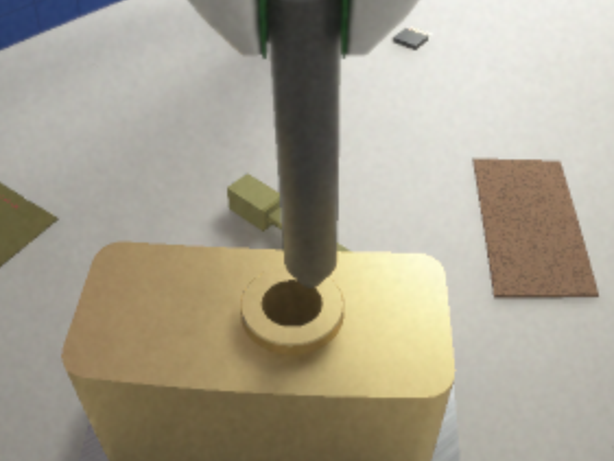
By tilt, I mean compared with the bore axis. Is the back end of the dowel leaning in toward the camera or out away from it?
toward
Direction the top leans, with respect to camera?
Toward the camera.
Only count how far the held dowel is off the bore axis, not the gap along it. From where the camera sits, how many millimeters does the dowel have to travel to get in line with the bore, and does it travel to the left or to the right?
5 mm, to the left
